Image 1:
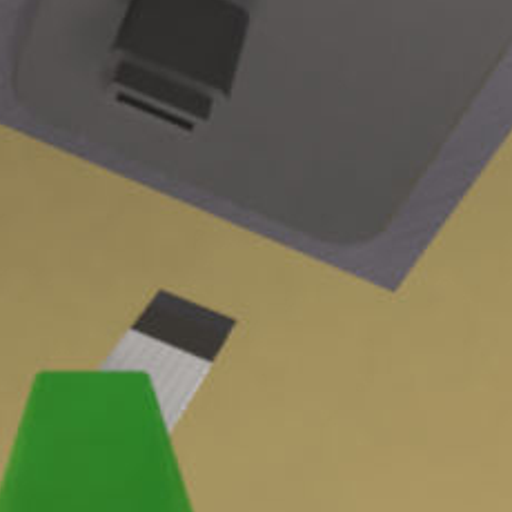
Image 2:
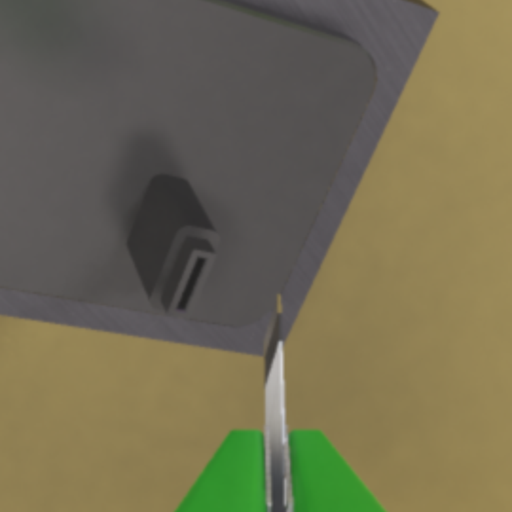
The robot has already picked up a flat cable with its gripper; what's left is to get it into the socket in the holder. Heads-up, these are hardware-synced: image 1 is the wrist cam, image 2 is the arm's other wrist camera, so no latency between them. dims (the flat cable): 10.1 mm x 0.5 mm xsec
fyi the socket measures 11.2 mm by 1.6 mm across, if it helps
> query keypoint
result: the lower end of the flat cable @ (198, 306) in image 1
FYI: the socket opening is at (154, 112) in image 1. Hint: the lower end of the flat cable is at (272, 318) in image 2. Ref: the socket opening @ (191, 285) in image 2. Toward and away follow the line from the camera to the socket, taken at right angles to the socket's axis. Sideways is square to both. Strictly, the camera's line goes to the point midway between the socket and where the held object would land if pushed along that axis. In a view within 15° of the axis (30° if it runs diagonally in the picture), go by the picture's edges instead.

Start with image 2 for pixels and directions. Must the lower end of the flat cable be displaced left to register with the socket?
yes
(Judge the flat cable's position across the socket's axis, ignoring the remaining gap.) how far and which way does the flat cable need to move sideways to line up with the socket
9.3 mm left
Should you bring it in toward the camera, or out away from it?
Out away from it
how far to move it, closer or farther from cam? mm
farther, 8.7 mm
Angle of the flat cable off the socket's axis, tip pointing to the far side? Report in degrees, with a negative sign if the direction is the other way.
-1
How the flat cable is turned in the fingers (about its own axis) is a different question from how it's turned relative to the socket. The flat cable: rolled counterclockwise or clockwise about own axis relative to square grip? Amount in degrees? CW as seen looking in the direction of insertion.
12° clockwise
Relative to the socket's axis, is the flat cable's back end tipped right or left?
left
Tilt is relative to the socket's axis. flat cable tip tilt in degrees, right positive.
19
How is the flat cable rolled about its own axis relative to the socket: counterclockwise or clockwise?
counterclockwise
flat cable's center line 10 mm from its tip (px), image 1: (169, 346)
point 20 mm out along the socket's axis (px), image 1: (120, 209)
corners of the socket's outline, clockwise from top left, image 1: (119, 93), (193, 124), (189, 132), (115, 101)
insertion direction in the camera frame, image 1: [0.25, -0.53, 0.81]
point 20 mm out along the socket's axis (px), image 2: (222, 349)
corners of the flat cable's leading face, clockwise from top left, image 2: (277, 294), (280, 294), (266, 341), (263, 341)
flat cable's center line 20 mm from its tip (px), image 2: (274, 417)
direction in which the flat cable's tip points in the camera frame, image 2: [0.00, -0.62, 0.78]
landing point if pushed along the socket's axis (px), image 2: (219, 225)
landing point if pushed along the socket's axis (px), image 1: (237, 151)
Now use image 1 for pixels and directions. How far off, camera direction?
2.2 mm too far from the camera.
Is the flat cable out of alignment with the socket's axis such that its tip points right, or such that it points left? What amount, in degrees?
12° right
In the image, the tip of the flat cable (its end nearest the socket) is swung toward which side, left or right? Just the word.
right
